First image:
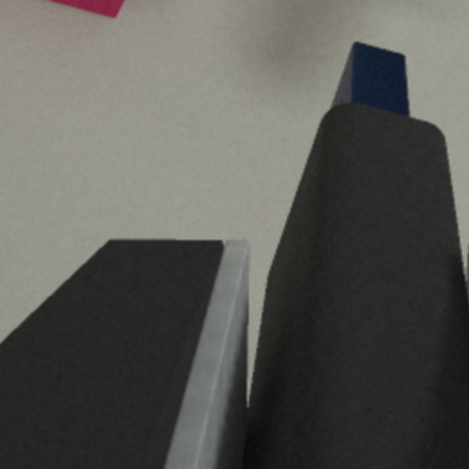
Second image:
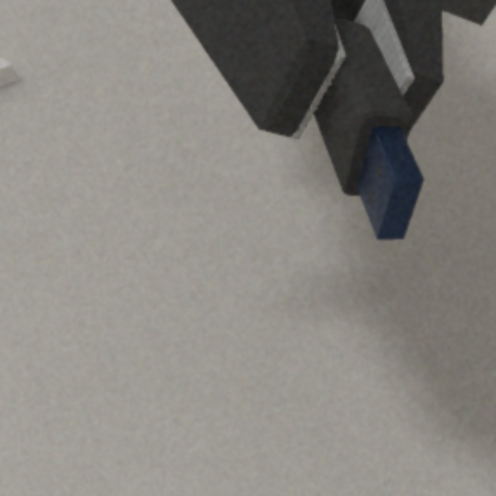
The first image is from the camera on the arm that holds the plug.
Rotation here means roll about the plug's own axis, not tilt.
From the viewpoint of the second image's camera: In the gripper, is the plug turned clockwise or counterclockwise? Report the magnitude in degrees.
Counterclockwise, 15 degrees
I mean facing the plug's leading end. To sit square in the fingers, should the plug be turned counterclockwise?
No
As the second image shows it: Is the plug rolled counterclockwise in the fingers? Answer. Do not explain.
Yes
